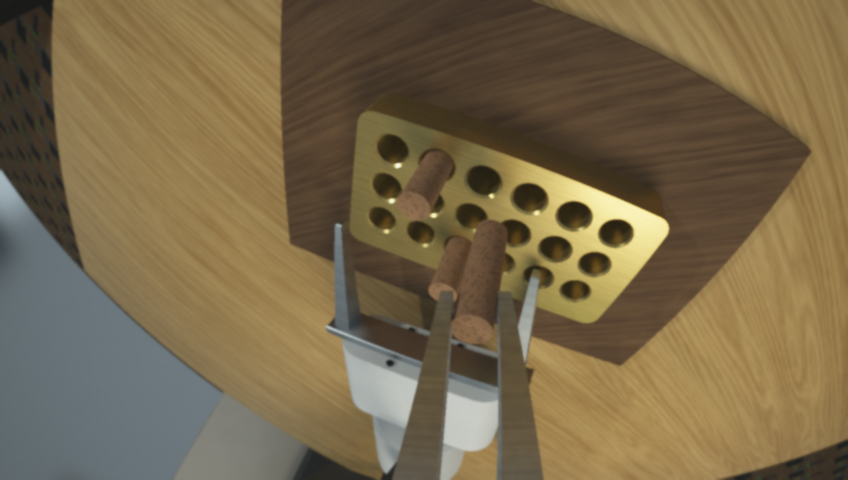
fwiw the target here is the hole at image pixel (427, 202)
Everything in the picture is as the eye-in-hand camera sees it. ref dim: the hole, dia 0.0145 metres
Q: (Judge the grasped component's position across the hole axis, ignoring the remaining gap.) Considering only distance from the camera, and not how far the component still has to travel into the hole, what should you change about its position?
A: Move it farther from the camera

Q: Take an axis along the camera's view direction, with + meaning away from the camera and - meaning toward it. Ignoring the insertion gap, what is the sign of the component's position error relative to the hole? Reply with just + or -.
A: -

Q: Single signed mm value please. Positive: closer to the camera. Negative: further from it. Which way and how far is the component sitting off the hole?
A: 14

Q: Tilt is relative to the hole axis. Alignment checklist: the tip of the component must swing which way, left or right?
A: right

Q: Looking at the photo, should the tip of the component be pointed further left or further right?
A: It should be pointed further right.

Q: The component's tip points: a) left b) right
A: a

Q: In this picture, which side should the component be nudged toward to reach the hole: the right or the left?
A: It should be nudged toward the left.

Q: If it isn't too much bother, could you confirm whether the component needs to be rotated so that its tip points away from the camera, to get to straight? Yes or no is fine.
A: No

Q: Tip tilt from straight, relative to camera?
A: 6° away from the camera.

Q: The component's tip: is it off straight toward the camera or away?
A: Away, by 6°.
